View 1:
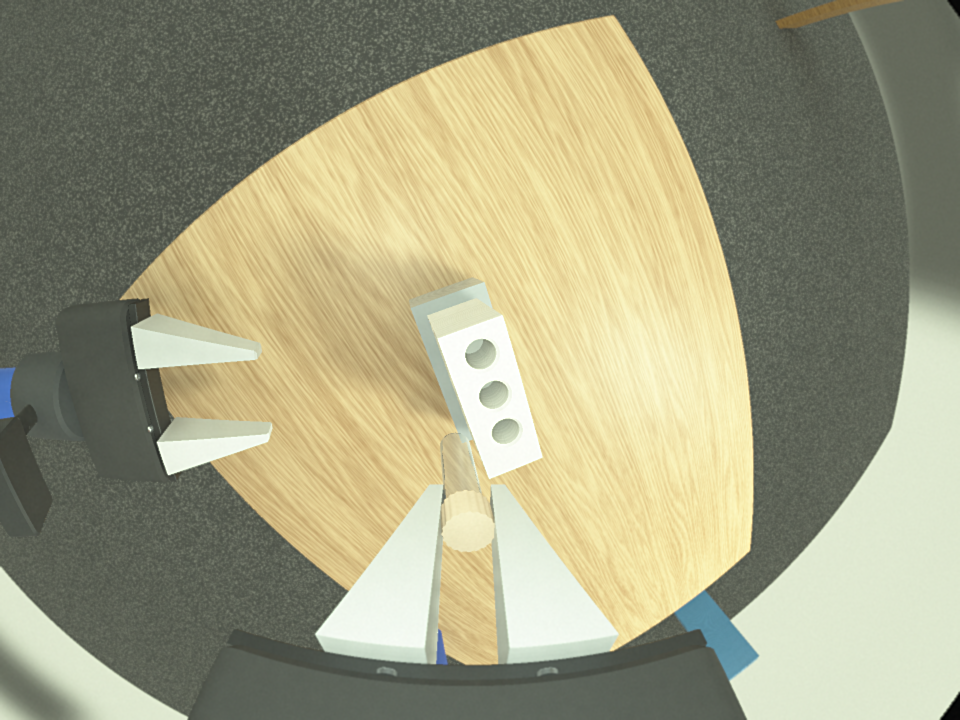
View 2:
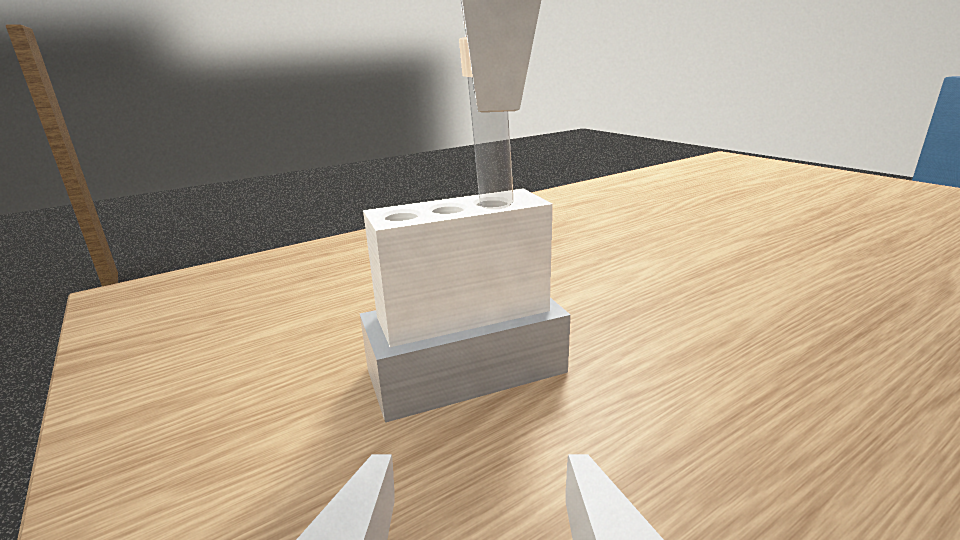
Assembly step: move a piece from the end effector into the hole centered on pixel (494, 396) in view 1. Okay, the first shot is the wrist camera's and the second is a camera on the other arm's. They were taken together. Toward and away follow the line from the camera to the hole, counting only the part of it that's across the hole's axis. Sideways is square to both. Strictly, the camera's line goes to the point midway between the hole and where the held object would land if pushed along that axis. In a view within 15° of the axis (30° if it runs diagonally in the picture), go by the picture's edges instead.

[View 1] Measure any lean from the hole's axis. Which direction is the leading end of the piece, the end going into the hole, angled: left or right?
right
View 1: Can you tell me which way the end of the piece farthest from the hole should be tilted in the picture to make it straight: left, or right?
Right
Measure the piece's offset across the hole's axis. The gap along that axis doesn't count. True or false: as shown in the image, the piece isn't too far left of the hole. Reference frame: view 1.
False
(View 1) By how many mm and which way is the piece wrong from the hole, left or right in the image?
28 mm left
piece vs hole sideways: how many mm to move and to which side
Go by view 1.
28 mm, right
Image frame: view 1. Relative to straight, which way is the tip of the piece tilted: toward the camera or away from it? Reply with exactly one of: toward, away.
away
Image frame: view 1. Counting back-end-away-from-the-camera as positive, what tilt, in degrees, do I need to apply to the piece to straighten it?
5 degrees
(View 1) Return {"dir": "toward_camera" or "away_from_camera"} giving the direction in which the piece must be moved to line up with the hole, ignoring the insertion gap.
{"dir": "toward_camera"}
